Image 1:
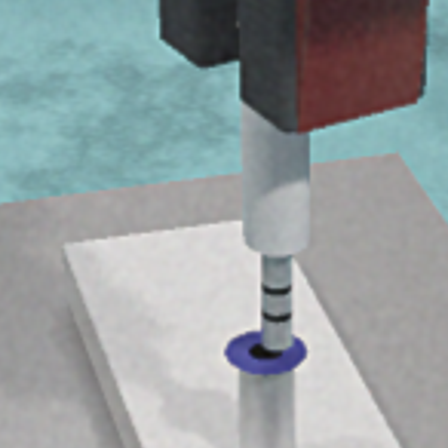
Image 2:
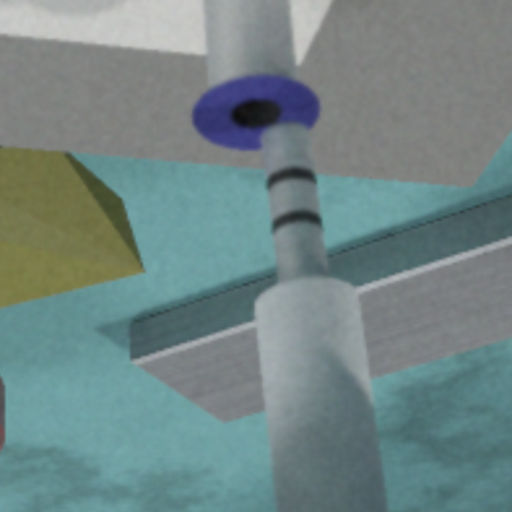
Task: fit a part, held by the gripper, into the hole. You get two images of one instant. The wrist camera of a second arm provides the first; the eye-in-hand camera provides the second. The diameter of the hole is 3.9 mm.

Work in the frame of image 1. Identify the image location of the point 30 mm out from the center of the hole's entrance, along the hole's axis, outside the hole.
[263, 111]
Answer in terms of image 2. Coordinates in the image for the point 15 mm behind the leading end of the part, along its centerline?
[308, 315]
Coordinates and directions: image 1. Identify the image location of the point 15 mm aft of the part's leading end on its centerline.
[276, 230]
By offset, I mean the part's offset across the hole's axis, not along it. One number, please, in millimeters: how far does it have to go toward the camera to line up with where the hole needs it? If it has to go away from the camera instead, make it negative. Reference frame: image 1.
-2 mm
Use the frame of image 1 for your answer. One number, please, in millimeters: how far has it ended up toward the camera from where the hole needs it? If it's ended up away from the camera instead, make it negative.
+2 mm
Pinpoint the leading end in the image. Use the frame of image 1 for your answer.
[277, 345]
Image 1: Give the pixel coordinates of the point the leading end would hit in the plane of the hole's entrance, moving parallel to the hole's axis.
[277, 359]
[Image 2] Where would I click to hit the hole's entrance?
[255, 113]
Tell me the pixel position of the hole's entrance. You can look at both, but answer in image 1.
[266, 351]
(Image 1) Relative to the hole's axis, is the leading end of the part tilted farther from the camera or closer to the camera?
Farther
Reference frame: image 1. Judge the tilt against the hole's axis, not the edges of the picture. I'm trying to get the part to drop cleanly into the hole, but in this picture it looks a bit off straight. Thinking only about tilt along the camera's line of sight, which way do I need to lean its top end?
Away from the camera
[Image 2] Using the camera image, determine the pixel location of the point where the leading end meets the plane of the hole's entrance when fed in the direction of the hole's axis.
[282, 109]
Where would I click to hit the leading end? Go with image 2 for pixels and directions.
[285, 130]
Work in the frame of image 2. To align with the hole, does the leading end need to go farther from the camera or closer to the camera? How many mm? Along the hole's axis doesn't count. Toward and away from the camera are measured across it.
0 mm
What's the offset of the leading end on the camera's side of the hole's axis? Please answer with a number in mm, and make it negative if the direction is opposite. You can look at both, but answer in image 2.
0
